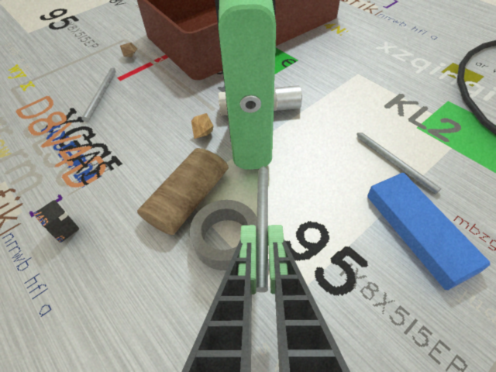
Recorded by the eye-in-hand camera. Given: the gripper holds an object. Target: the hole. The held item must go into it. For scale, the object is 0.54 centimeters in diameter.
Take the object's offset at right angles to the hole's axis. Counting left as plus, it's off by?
-4 mm

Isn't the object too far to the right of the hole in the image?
Yes

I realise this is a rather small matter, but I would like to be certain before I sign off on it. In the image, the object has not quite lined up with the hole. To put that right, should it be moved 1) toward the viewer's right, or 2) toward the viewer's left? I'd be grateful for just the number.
2

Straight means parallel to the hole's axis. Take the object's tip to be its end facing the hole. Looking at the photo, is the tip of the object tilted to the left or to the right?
To the right.

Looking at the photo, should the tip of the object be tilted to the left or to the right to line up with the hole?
To the left.

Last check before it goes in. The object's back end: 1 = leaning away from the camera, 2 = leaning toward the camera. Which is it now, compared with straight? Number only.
2

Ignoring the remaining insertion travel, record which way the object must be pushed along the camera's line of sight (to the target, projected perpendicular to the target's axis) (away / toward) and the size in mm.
Toward, 15 mm

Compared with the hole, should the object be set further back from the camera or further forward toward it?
Further forward
